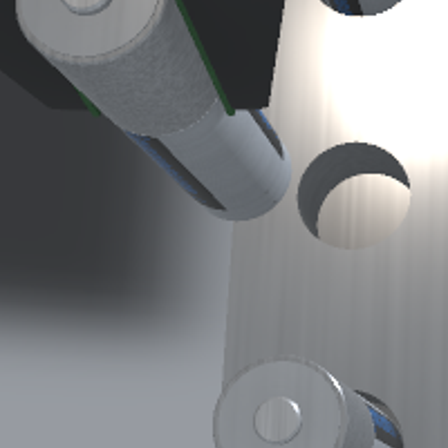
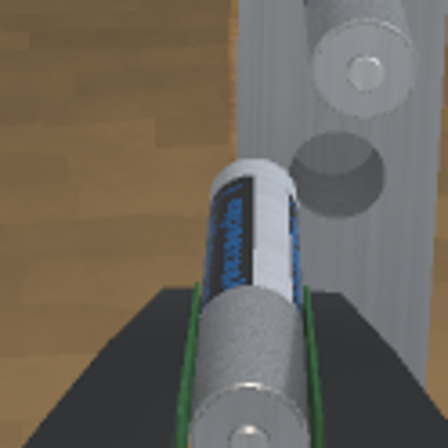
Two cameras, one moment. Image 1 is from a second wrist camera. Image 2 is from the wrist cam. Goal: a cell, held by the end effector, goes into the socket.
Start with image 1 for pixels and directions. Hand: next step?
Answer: Shift the cell 14.3 mm right. Then slide it straight in.
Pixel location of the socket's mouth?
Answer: (353, 195)
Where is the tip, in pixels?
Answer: (241, 173)
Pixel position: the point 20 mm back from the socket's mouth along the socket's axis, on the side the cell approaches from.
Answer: (326, 145)
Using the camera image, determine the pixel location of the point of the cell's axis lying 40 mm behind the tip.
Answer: (131, 42)
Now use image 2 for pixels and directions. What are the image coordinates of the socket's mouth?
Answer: (337, 175)
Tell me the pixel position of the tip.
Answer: (253, 196)
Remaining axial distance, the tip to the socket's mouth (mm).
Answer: 8.0 mm
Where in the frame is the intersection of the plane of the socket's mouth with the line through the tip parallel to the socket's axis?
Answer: (254, 169)
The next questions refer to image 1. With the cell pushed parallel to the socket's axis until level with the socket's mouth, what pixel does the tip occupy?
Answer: (256, 191)
